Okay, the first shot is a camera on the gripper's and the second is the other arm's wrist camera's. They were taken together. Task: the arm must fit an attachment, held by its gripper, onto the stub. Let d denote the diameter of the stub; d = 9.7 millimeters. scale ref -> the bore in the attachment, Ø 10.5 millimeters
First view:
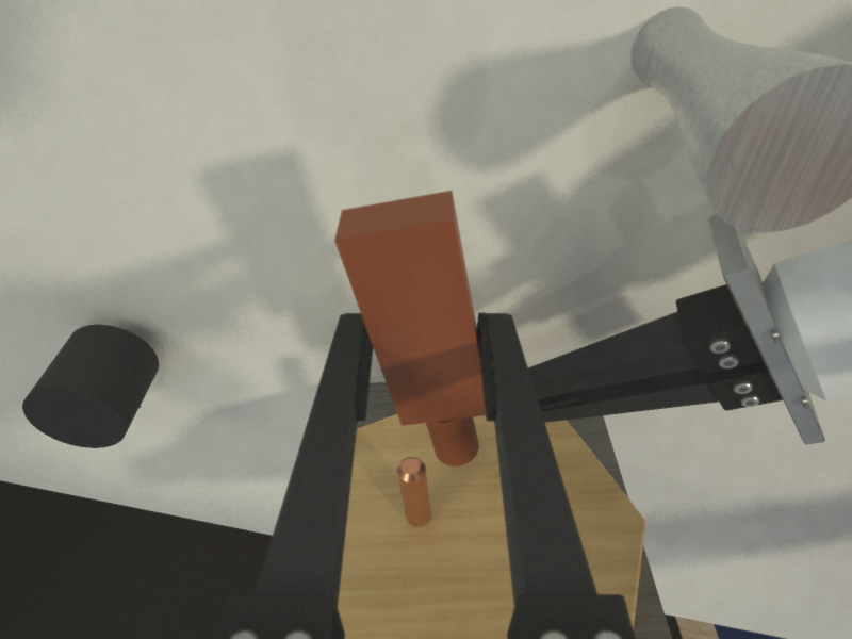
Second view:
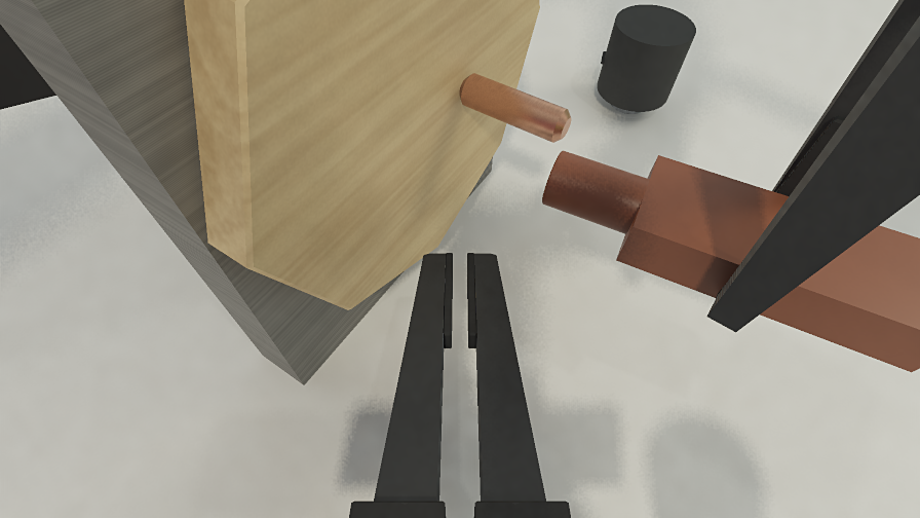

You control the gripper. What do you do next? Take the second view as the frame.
Tilt the attachment's rear end 4° toward the bottom of the picture and 6° to the near side, pivoting on its leading end. Shift the attachment 13 mm toward the top of the picture and 9 mm to the far side. Then push it straight on.
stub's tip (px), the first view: (410, 466)
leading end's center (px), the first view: (456, 447)
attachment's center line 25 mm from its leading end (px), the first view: (443, 398)
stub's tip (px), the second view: (566, 128)
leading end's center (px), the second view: (552, 177)
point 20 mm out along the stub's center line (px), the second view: (634, 156)
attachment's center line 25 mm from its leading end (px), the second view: (645, 209)
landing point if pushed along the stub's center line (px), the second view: (538, 171)
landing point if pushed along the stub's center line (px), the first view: (457, 454)
